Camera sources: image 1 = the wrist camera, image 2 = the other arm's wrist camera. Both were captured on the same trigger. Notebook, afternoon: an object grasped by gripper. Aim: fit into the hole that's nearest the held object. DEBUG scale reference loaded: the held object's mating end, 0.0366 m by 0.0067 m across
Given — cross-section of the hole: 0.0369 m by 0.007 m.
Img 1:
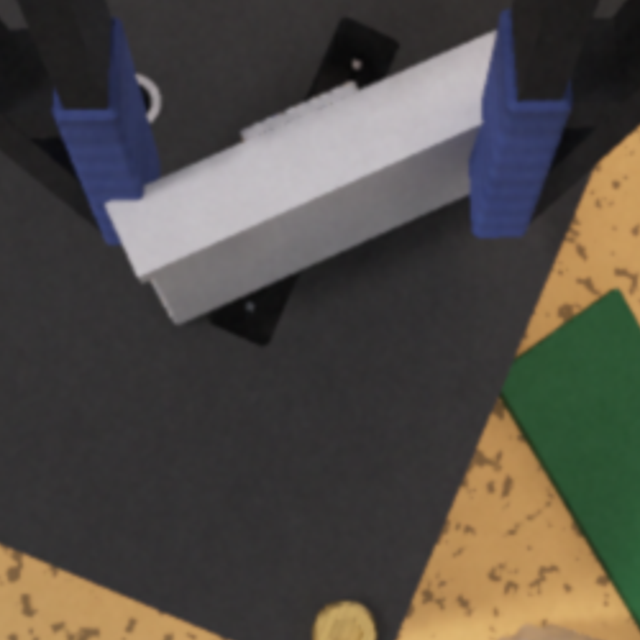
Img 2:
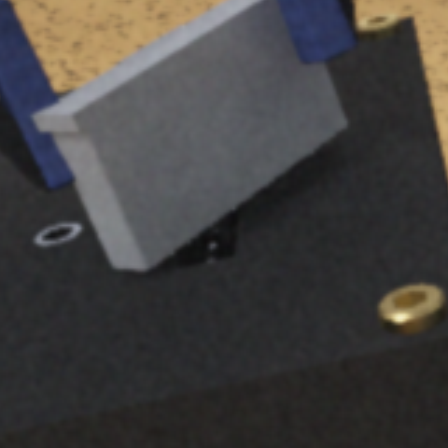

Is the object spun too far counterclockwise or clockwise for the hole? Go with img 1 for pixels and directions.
Clockwise
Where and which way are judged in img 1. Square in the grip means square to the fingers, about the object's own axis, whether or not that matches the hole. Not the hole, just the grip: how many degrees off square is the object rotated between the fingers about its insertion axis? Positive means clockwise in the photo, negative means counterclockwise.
-23.6°
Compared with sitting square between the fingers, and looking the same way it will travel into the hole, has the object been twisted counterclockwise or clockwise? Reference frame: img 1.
counterclockwise
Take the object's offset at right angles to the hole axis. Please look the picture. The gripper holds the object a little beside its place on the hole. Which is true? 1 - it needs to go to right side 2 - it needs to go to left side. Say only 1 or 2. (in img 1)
2
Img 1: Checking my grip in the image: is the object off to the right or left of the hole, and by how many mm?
Right, 3.1 mm
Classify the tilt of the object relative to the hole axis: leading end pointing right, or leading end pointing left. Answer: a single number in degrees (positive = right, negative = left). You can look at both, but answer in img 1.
6.3
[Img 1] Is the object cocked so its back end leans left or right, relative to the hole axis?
left
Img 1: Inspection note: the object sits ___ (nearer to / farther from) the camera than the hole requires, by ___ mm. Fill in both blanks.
Nearer to, 4.9 mm
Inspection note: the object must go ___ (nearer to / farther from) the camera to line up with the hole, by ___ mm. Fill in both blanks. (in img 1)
Farther from, 4.9 mm
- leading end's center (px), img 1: (320, 227)
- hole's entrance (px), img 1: (304, 180)
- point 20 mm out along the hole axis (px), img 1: (322, 112)
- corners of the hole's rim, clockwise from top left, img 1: (342, 14), (401, 42), (266, 349), (205, 322)
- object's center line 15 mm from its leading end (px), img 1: (320, 174)
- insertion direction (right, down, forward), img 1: [-0.10, 0.03, 0.99]
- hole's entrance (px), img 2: (214, 200)
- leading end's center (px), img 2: (237, 194)
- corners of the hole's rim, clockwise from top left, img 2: (197, 152), (248, 141), (235, 256), (175, 269)
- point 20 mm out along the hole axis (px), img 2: (170, 49)
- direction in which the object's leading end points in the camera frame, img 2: [0.30, 0.86, 0.42]
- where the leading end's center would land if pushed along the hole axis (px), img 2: (241, 208)
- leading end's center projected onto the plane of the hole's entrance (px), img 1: (318, 232)
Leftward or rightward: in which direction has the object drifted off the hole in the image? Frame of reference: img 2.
Rightward
